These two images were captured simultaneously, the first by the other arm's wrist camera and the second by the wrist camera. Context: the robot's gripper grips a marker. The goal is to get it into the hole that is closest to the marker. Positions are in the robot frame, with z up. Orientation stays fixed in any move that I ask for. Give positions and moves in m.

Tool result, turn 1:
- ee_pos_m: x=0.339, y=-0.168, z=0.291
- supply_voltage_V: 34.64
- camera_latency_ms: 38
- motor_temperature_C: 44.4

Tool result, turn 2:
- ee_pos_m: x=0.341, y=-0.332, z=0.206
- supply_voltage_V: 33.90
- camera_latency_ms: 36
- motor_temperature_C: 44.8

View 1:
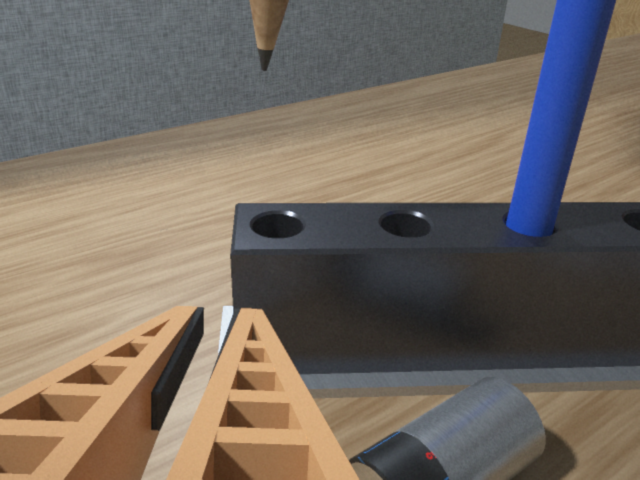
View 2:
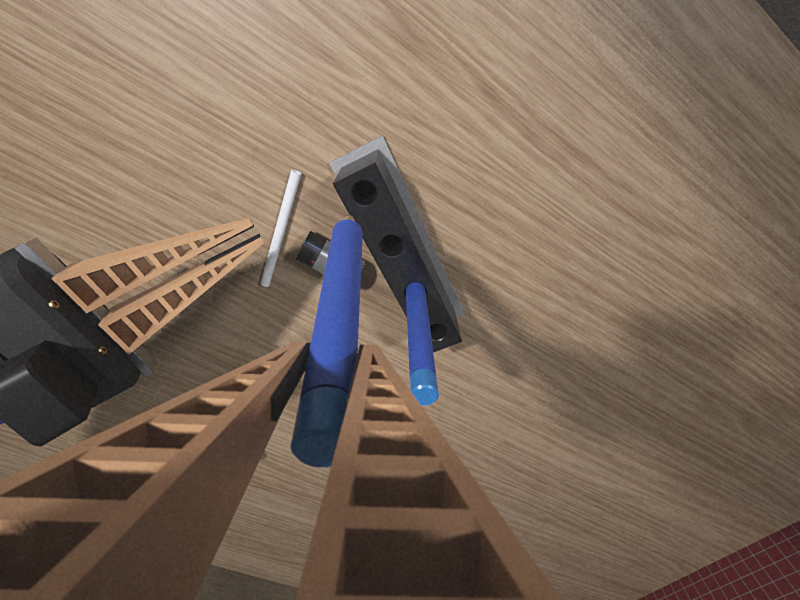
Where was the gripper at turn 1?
x=0.339, y=-0.168, z=0.291
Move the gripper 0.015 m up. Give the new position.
x=0.341, y=-0.332, z=0.221
